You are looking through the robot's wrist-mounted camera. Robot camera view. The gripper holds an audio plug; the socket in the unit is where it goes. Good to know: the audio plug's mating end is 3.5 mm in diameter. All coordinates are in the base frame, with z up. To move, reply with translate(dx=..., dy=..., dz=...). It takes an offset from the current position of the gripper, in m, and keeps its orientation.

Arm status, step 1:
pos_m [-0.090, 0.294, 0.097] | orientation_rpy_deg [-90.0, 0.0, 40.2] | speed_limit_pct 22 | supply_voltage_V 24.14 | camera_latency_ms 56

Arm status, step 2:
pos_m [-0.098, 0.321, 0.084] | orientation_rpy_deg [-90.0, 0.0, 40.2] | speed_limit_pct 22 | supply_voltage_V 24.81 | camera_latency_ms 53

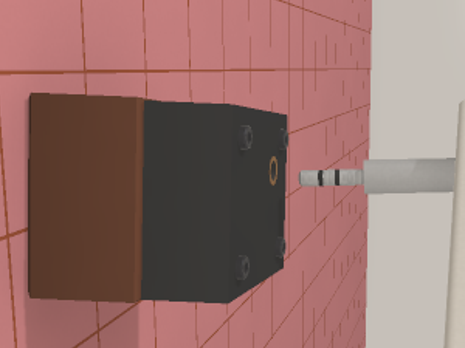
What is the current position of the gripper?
[-0.098, 0.321, 0.084]
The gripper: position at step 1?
[-0.090, 0.294, 0.097]
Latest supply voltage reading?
24.81 V
